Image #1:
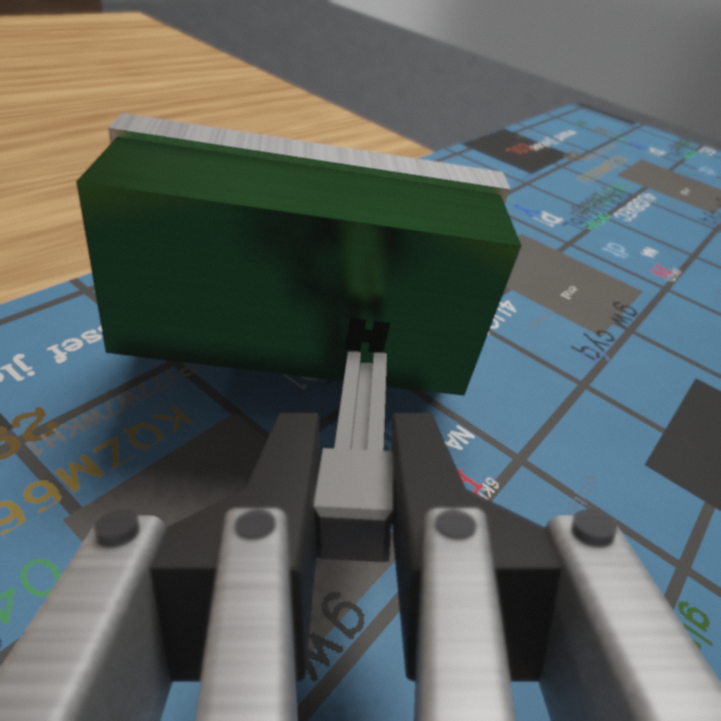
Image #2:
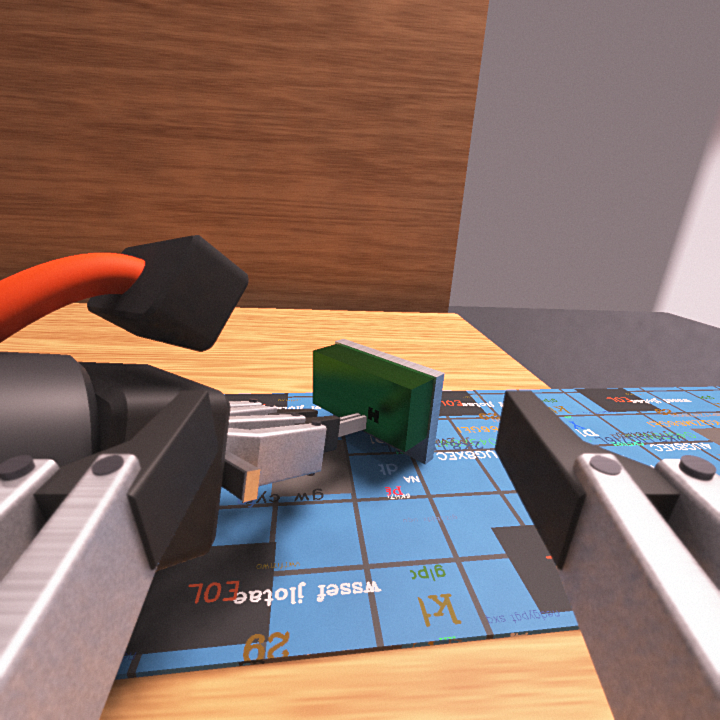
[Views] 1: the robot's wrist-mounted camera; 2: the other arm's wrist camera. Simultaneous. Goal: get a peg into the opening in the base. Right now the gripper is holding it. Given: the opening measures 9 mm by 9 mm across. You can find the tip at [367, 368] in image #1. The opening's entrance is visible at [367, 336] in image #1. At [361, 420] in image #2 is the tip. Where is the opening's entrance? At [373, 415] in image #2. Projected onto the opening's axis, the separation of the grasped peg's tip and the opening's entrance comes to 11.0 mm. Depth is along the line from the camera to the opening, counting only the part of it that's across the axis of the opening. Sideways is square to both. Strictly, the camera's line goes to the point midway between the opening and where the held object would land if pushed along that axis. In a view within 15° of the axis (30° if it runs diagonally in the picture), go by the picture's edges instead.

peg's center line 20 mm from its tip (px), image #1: [361, 429]
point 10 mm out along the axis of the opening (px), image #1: [367, 365]
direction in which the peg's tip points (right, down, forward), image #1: [0.06, -0.54, 0.84]
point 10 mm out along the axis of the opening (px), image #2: [362, 420]
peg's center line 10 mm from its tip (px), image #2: [349, 424]
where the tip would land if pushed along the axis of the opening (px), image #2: [373, 415]
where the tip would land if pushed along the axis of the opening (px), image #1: [366, 336]

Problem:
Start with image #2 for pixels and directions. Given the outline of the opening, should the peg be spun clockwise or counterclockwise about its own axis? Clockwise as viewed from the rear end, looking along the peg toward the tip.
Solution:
clockwise

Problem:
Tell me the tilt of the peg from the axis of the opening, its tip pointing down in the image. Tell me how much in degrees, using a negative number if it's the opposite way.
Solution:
8

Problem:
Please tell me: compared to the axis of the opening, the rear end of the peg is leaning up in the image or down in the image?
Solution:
up

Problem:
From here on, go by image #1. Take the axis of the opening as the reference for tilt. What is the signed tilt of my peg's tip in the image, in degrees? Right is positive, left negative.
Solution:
3°

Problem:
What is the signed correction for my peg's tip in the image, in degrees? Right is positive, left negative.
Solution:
-3°
